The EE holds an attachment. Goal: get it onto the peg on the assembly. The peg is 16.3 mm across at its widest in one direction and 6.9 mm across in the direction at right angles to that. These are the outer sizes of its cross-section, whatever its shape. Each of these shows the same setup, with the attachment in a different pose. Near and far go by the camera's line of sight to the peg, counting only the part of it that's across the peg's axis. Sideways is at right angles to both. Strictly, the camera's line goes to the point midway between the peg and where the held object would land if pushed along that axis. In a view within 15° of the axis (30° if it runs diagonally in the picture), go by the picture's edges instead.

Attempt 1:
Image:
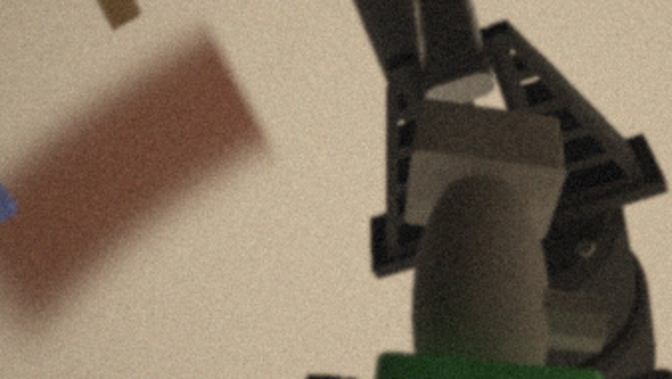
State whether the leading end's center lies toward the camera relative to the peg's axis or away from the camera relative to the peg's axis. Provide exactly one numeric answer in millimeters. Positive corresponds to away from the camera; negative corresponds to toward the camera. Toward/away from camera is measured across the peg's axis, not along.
-2.4
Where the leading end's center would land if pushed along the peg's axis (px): (470, 81)

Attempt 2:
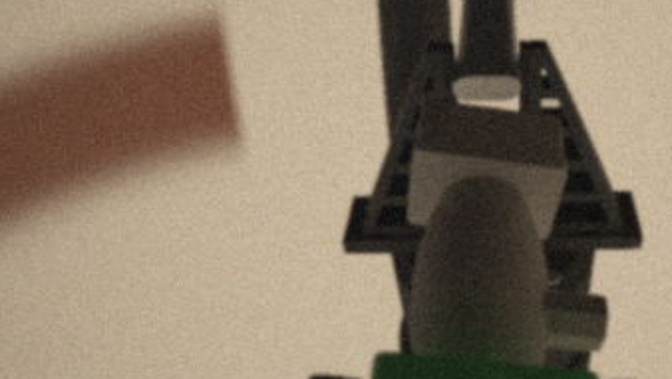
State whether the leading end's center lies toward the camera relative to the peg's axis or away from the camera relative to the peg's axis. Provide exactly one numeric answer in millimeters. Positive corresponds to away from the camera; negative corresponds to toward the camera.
-4.9
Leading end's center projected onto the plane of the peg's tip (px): (487, 71)

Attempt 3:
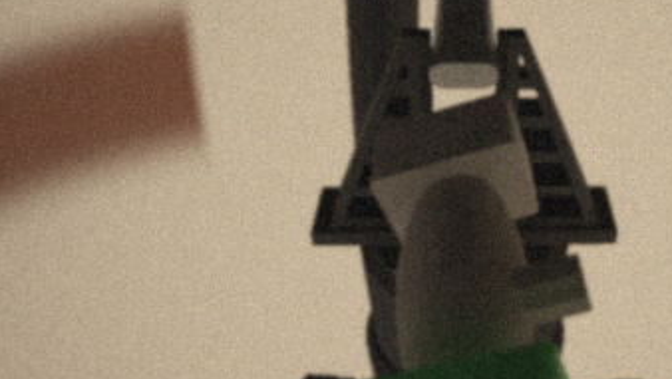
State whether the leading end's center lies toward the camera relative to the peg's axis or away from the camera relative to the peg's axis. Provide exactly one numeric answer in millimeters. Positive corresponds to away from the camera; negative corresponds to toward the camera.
-0.4
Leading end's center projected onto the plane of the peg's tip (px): (454, 75)

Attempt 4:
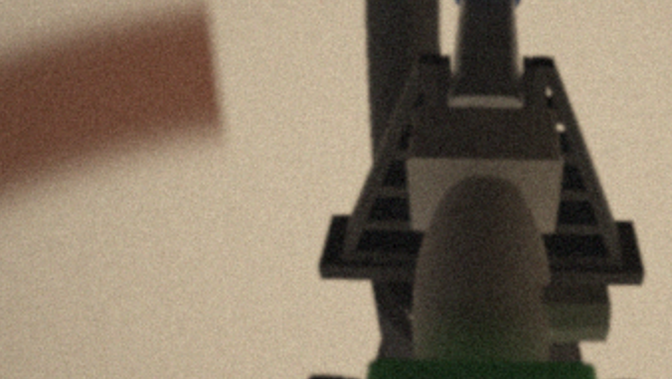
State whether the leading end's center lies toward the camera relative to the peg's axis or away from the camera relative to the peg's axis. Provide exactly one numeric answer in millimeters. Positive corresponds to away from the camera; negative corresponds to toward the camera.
0.0
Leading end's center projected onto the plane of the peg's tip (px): (485, 110)

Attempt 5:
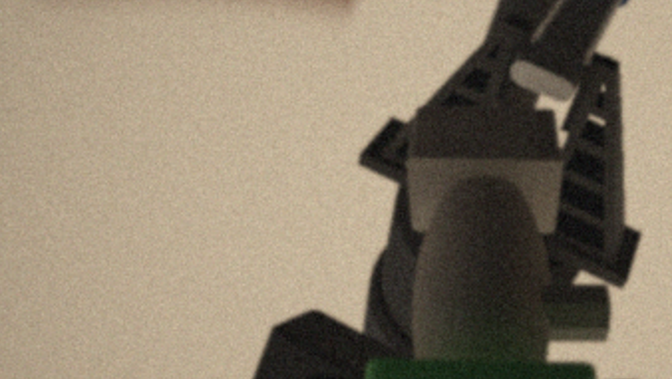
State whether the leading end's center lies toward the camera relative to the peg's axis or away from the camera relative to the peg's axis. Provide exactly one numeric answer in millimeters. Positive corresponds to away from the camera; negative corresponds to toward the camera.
-2.8
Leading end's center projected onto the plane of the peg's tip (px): (534, 66)

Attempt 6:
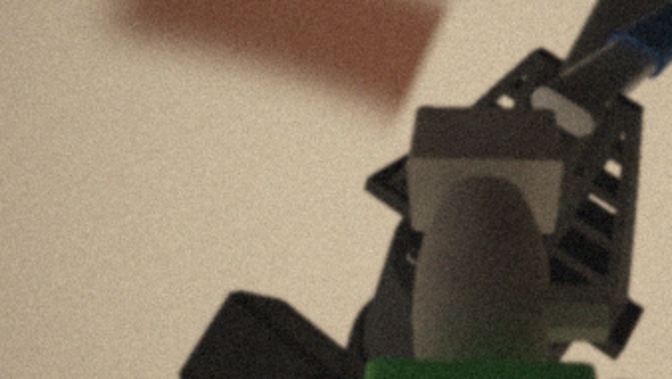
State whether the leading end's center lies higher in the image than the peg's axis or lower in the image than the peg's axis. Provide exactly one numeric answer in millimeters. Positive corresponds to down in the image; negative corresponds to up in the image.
-1.5
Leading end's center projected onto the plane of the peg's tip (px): (542, 101)

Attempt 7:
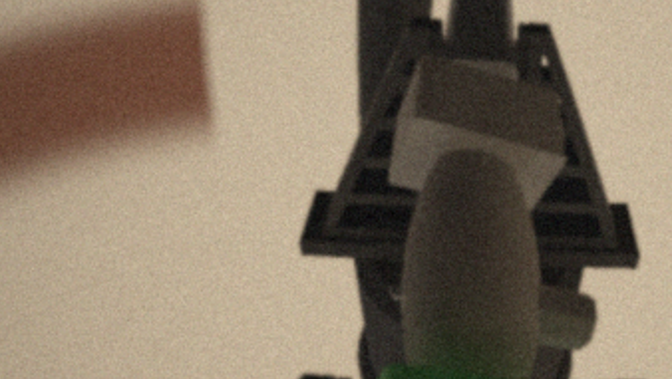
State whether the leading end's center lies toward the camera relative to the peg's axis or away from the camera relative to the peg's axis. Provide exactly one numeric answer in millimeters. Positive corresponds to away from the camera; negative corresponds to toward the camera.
-0.1
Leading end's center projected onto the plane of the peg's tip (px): (478, 74)

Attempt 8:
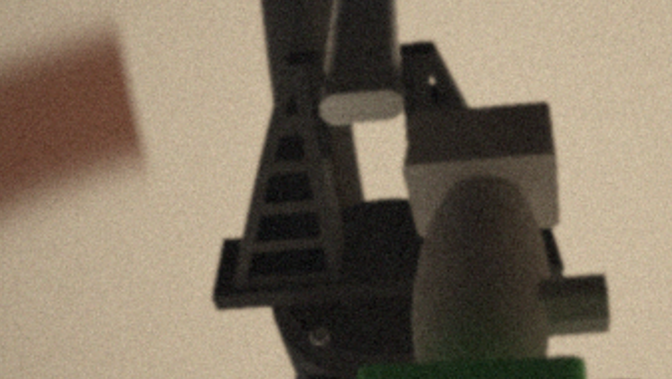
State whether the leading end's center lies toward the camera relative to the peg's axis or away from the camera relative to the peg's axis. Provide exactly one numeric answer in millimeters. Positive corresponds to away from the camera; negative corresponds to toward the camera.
+10.2
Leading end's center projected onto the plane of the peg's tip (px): (482, 135)
